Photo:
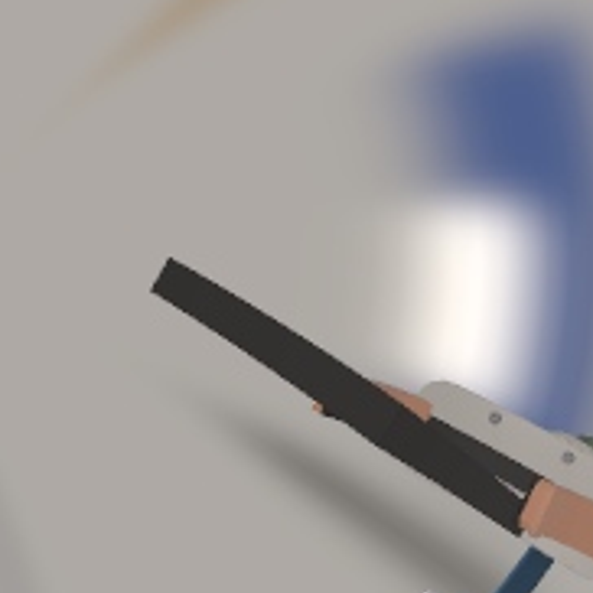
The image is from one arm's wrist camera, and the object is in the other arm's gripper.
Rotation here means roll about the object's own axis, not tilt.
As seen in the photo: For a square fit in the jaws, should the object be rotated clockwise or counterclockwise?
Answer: counterclockwise
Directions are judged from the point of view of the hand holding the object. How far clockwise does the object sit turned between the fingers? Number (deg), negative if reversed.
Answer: -8
